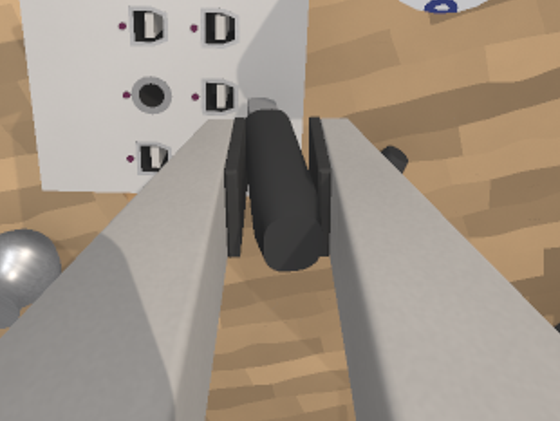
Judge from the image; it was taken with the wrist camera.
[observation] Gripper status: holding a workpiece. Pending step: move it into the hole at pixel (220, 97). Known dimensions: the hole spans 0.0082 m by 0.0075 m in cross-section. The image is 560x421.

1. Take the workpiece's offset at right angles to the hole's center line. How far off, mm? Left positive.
-11.4 mm

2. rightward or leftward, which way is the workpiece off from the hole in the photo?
rightward

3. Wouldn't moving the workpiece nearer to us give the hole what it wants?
Yes

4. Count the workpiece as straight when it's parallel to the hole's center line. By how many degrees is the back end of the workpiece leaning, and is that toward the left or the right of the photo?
8°, toward the right.
